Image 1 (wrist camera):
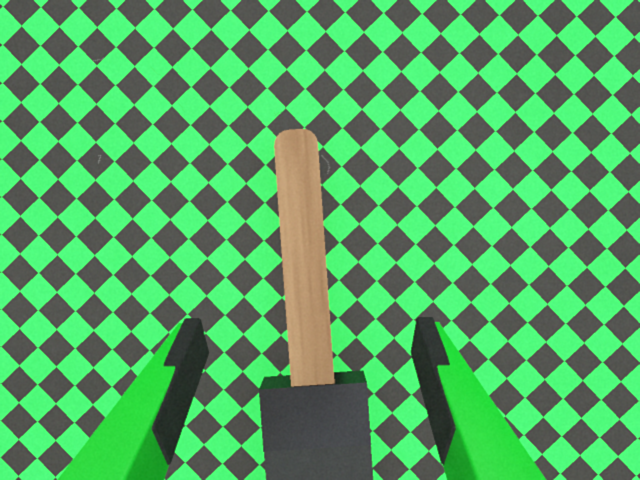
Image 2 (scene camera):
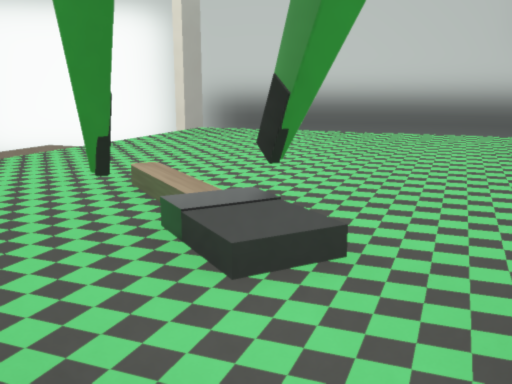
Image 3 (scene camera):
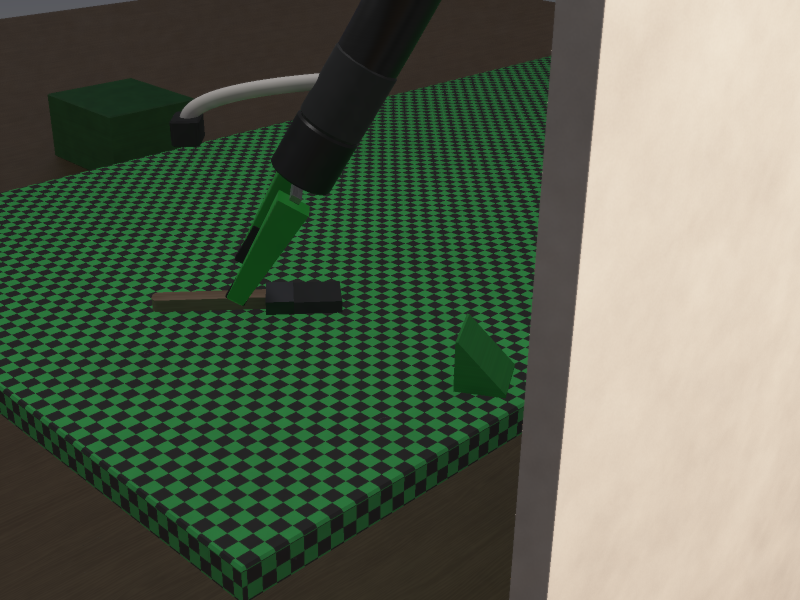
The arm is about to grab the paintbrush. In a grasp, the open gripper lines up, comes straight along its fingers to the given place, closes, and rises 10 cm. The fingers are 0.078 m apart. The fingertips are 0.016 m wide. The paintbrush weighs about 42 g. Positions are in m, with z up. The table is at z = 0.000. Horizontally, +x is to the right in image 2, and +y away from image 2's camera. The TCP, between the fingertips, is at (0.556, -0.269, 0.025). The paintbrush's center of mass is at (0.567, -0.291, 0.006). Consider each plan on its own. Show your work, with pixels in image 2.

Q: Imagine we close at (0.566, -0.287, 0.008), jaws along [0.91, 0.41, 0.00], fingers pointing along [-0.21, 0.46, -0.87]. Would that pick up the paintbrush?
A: Open fingertips: (120, 208) and (283, 192)
Their height above the table: 0.008 m
Way in: clear.
The fingers overlap it by 0.010 m from their tips.
Width at the pads: 0.044 m
Once gripped, the pads press on it head-on.
Weight: about 42 g
Center of mass: (208, 205)
The pads can hold that.
Answer: Yes.

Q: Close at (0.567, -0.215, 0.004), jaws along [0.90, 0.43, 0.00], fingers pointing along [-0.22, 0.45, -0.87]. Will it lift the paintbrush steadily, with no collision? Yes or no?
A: Open fingertips: (156, 185) and (277, 174)
Their height above the table: 0.004 m
Way in: a finger hits the paintbrush at (152, 177).
Answer: No

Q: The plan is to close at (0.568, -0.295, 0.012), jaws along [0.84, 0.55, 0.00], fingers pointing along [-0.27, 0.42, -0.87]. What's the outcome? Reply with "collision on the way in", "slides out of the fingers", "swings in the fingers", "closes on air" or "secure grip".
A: Open fingertips: (124, 207) and (282, 186)
Their height above the table: 0.012 m
Way in: clear.
The fingers overlap it by 0.006 m from their tips.
Width at the pads: 0.045 m
Once gripped, the pads press on it about 10° from head-on.
Weight: about 42 g
Center of mass: (208, 205)
The pads can hold that.
Answer: secure grip

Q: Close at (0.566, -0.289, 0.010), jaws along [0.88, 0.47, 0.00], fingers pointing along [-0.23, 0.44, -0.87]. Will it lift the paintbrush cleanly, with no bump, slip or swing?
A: Open fingertips: (119, 206) and (280, 188)
Their height above the table: 0.010 m
Way in: clear.
The fingers overlap it by 0.008 m from their tips.
Width at the pads: 0.044 m
Once gripped, the pads press on it head-on.
Weight: about 42 g
Center of mass: (208, 205)
The pads can hold that.
Answer: Yes.

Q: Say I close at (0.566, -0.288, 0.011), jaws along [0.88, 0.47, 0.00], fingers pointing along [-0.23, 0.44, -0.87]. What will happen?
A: Open fingertips: (121, 203) and (281, 186)
Their height above the table: 0.011 m
Way in: clear.
The fingers overlap it by 0.007 m from their tips.
Width at the pads: 0.044 m
Once gripped, the pads press on it head-on.
Weight: about 42 g
Center of mass: (208, 205)
The pads can hold that.
Answer: It's held firmly, and lifts cleanly.

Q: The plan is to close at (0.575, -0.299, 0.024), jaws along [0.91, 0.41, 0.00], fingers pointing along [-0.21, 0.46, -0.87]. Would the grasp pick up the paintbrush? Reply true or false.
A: Open fingertips: (133, 176) and (304, 163)
Their height above the table: 0.024 m
Way in: clear.
Between the pads: nothing. They close 0.008 m short of it.
Answer: false

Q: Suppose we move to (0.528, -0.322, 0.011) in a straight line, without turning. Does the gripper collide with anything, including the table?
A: Path of the gripper's tip: (189, 157) to (102, 211)
Height above the table: 0.025 m to 0.011 m
After 0.034 m, a finger hits the paintbrush at (246, 189).
Answer: Yes.

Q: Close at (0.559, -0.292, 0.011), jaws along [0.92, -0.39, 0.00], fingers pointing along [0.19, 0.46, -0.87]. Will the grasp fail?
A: Open fingertips: (120, 190) and (273, 204)
Their height above the table: 0.011 m
Way in: a finger hits the paintbrush at (275, 208).
Answer: Yes.
